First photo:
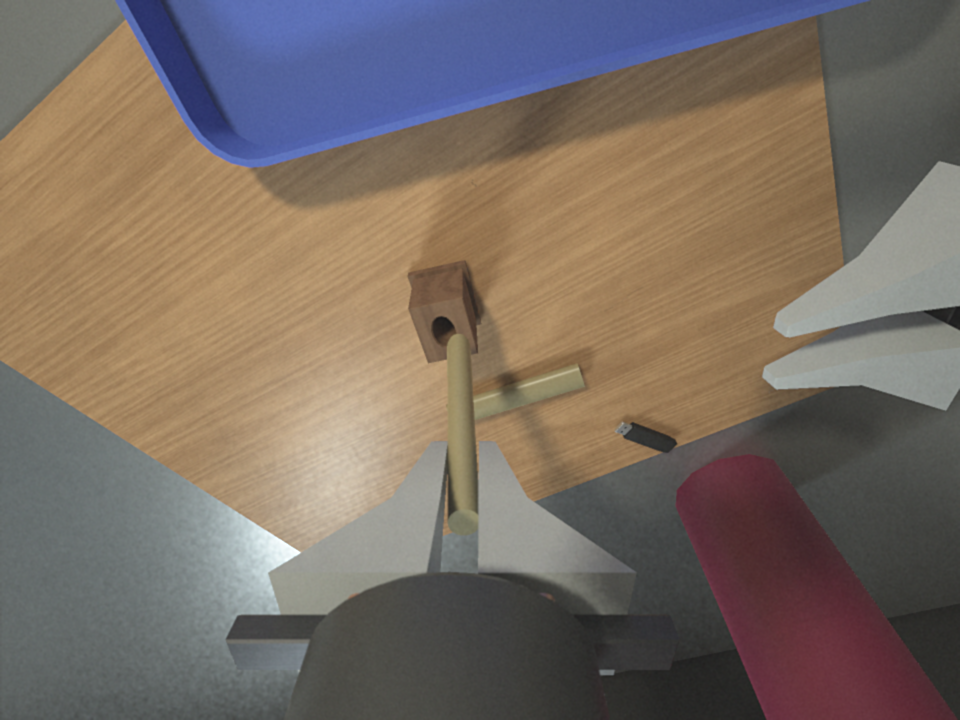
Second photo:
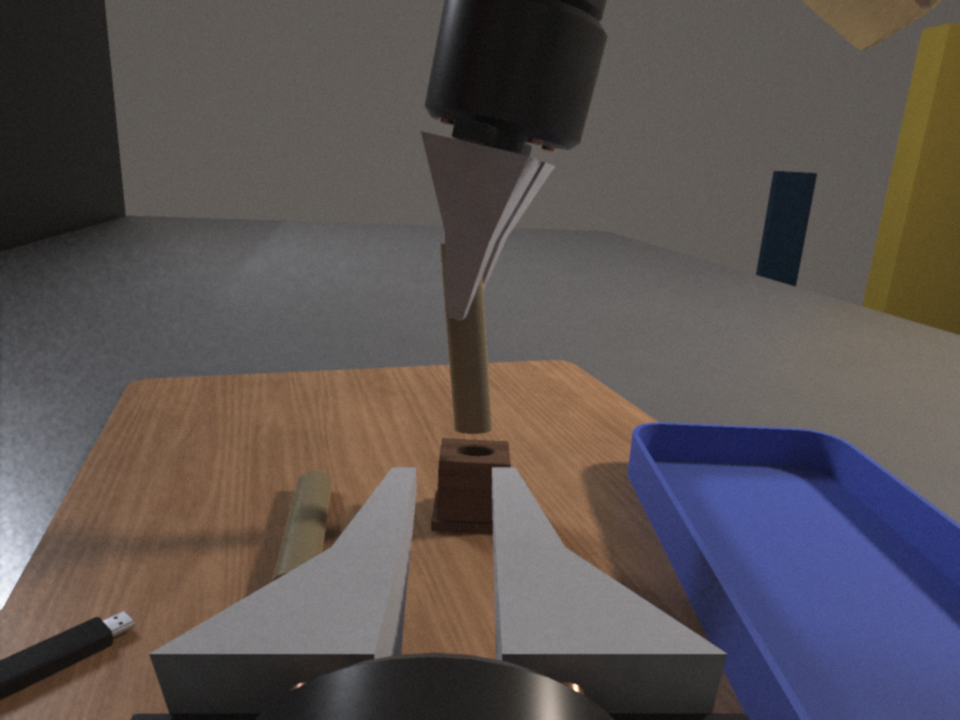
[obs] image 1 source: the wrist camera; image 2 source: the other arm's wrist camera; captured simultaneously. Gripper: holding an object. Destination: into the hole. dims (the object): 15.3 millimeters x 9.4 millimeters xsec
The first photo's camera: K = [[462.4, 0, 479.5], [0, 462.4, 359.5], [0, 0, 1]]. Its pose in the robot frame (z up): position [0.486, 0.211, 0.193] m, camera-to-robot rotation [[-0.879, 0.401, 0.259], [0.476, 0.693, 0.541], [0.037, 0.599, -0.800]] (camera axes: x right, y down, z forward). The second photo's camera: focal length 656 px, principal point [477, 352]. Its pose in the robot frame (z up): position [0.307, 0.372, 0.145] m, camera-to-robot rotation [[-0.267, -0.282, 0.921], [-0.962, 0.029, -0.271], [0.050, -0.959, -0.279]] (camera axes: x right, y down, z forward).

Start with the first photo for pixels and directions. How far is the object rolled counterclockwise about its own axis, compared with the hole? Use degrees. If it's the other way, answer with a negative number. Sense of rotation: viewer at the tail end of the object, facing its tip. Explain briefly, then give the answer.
Across its tip, its midline runs from [447, 348] to [470, 348]
Matched to the hole, that would run from [447, 350] to [470, 346]
So it's rolled about 13° clockwise
Answer: -13
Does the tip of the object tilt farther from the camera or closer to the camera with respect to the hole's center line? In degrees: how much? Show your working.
If it were straight, the object would be seen about 35° from end-on
It's seen about 42° from end-on
Its tail end leans 42 - 35 = 7° farther from the camera, so its tip points closer to the camera
Answer: closer, 7°
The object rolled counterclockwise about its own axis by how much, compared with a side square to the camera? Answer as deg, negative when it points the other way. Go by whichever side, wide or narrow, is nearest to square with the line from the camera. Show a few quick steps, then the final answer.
Across its tip, its midline runs from [447, 348] to [470, 348]
Square to the camera, that would run from [447, 348] to [470, 348]
So it's rolled about 0°
Answer: 0
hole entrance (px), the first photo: [444, 332]
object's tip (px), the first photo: [458, 348]
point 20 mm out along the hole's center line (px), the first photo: [443, 360]
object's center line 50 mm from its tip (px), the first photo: [462, 452]
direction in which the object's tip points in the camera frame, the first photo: [-0.05, -0.69, 0.73]
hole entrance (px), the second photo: [475, 450]
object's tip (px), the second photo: [473, 429]
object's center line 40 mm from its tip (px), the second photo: [466, 332]
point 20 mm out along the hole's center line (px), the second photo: [477, 405]
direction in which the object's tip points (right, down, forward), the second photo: [0.06, 0.96, 0.27]
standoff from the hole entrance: 11.9 mm
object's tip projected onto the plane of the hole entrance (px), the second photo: [471, 456]
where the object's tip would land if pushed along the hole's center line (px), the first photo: [458, 332]
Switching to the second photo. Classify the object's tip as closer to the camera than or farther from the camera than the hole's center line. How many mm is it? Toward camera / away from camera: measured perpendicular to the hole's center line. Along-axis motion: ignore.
closer, 5.9 mm
